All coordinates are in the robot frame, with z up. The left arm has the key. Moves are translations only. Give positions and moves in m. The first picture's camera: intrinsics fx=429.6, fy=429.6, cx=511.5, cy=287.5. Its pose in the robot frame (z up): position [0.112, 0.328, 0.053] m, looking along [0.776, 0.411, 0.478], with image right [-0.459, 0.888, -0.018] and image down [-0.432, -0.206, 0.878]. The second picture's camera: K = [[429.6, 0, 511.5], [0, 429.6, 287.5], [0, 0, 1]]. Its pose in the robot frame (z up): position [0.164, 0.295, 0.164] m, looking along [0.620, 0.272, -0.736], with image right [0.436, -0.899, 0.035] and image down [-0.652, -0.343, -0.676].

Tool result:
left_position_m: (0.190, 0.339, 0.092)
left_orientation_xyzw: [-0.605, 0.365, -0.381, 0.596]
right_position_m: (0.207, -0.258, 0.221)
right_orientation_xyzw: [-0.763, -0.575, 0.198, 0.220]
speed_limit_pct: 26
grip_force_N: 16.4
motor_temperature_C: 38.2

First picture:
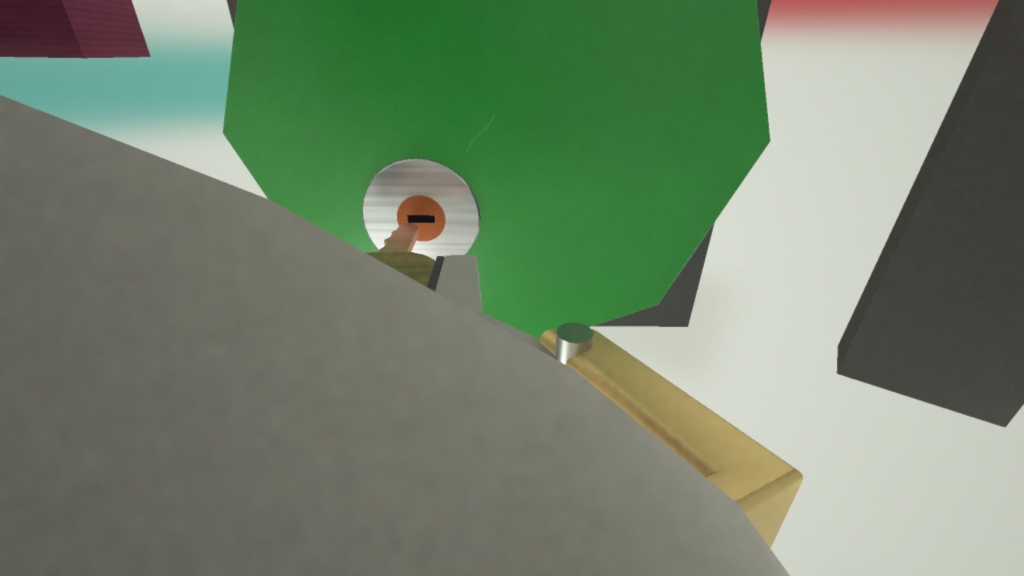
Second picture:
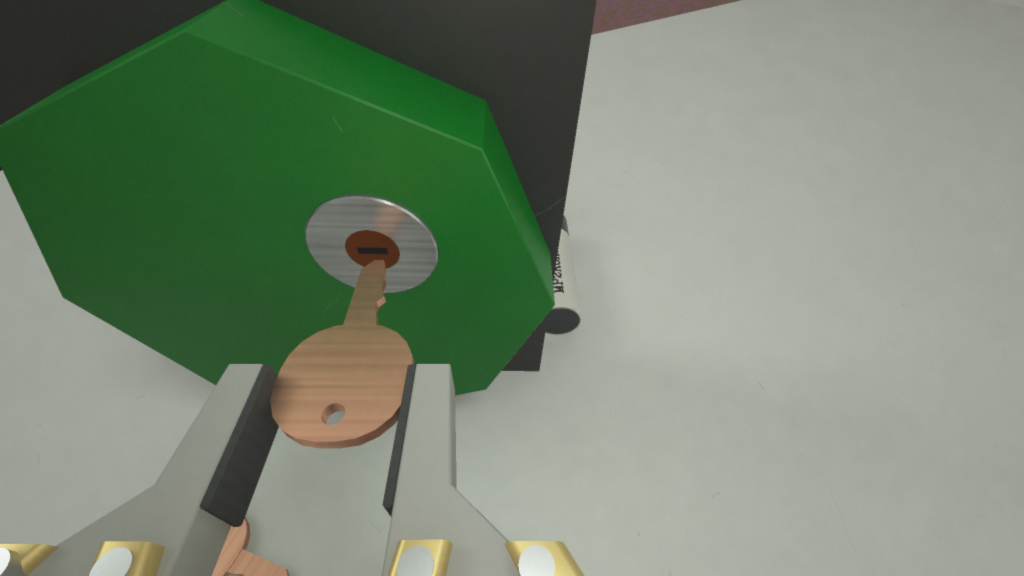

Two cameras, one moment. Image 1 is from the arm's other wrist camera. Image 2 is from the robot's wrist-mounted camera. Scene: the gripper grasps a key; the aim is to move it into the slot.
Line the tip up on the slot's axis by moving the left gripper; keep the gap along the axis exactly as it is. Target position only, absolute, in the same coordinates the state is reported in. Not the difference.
(0.189, 0.341, 0.092)
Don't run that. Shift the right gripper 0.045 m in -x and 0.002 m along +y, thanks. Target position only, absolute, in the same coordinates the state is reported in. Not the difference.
(0.162, -0.256, 0.221)
